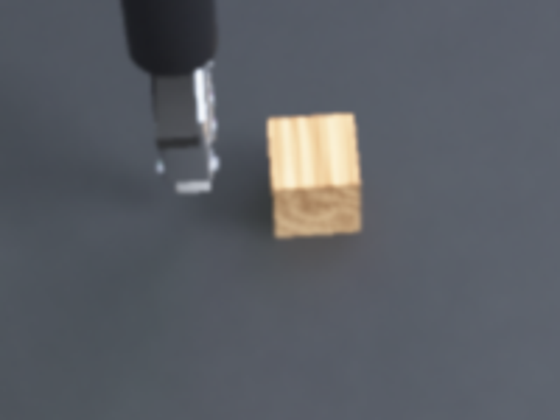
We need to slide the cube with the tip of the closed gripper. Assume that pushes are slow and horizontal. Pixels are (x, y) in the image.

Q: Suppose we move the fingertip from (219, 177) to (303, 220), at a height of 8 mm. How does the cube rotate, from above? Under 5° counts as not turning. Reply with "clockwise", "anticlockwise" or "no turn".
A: anticlockwise

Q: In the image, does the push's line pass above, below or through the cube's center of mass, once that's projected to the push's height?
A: Below it

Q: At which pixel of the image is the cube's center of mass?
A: (314, 175)

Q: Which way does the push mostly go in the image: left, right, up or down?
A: right
